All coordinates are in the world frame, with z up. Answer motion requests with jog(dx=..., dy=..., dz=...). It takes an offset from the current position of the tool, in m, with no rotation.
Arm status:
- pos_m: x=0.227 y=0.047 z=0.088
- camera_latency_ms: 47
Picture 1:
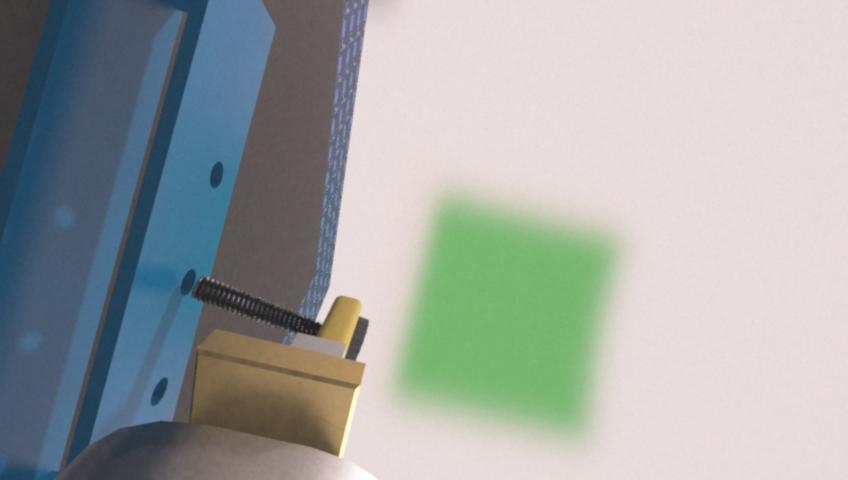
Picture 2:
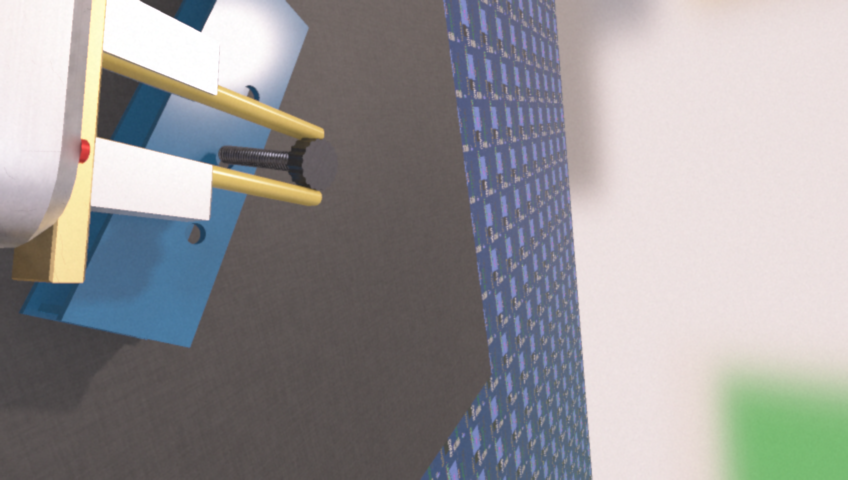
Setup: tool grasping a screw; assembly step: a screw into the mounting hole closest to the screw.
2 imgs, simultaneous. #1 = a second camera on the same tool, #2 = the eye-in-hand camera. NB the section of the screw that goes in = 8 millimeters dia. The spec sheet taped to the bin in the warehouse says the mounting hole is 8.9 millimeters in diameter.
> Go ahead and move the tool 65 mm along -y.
jog(dx=0.000, dy=-0.065, dz=0.000)
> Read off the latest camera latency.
47 ms
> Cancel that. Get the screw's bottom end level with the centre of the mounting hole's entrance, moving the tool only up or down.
jog(dx=0.000, dy=0.000, dz=-0.004)
